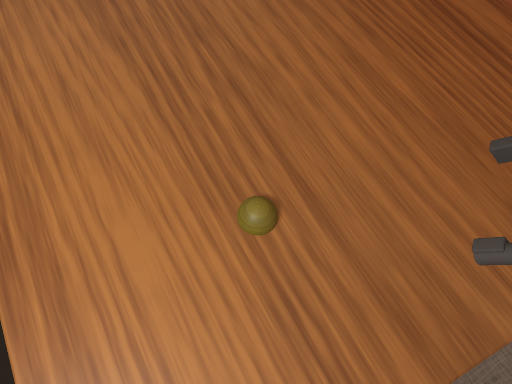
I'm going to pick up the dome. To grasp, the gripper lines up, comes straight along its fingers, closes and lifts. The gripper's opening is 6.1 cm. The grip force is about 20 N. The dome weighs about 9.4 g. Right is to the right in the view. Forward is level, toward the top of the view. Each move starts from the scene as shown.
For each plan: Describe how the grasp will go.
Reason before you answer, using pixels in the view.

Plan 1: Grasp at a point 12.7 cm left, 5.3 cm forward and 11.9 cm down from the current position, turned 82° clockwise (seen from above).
Open fingertips: [226, 201] and [293, 218]
Their height above the table: 2.4 cm
Way in: clear.
Between the pads: nothing. They close 0.3 cm short of it.
Answer: The fingers miss it, and close on air.

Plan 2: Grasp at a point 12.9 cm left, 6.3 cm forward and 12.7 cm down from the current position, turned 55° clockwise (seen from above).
Open fingertips: [223, 210] and [288, 197]
Their height above the table: 1.7 cm
Way in: clear.
The fingers overlap it by 0.7 cm from their tips.
They meet a corner or a slope.
That's too steep for friction to hold.
Answer: It slips out of the fingers as they lift.
